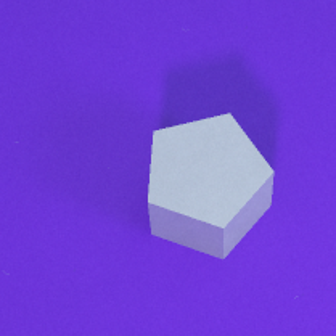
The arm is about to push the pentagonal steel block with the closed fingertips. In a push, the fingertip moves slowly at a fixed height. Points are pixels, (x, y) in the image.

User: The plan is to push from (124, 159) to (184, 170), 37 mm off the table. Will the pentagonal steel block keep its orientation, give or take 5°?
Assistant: Yes.
